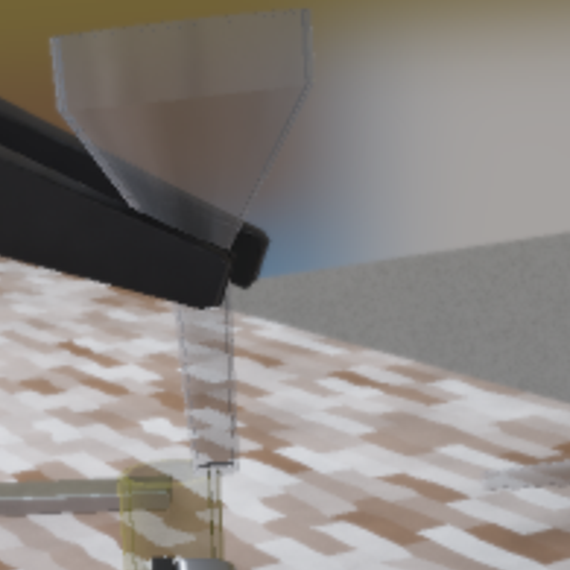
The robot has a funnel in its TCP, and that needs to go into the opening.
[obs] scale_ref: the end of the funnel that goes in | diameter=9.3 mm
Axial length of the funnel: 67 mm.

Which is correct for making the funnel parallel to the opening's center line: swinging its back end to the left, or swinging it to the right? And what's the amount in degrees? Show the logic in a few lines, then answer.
Tip at [216, 471]
50 mm back along its center line: [189, 147]
If it were straight, that would be at [199, 147]
The difference has a component of 10.1 px to the left
At about 6.73 px/mm, that's 10.1 / 6.73 = 1.5 mm
Its back end leans asin(1.5 / 50) = 2° that way, so its tip points to the right
Answer: Right, 2°

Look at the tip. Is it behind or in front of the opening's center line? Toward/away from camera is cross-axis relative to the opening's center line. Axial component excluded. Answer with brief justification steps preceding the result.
Tip at [216, 471], opening at [168, 472]
Gap along the axis ≈ 3.3 mm
Pushed straight in, it lands at [217, 490]
Its miss has a component of 21.5 px toward the viewer
Scale that way ≈ 1.72 px/mm
Offset = 21.5 / 1.72 = 12.5 mm
Answer: In front

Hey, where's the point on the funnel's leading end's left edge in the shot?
[192, 473]

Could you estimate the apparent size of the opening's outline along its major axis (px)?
83 px

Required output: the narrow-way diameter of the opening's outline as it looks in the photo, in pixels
23 px

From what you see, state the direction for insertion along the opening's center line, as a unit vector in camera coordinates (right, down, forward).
[0.08, 0.93, 0.35]

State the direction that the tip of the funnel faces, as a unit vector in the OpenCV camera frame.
[0.10, 0.94, 0.33]

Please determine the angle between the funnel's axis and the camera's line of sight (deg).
75°

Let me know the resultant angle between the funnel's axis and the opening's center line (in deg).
2°

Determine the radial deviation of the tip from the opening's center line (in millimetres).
14.7 mm
